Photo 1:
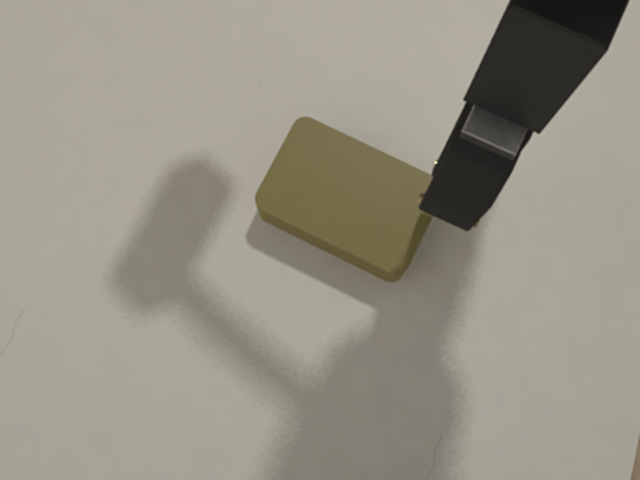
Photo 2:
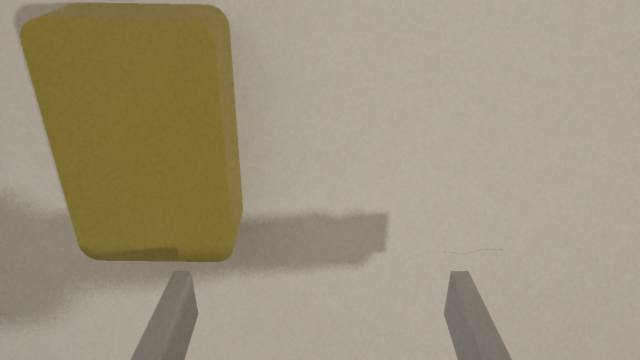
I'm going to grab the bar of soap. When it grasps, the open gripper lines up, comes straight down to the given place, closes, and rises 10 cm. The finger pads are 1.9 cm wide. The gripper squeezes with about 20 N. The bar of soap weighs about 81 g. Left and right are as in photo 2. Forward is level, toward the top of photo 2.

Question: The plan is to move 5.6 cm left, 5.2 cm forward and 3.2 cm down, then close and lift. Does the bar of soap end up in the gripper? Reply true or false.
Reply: true

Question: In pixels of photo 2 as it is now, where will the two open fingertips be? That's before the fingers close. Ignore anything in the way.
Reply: (27, 108) and (276, 107)

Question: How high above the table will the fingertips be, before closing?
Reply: 0.5 cm

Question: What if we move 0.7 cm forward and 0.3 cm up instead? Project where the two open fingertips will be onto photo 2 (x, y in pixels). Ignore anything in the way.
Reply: (189, 282) and (452, 282)

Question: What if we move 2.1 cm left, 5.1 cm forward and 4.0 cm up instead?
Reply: (14, 241) and (422, 241)
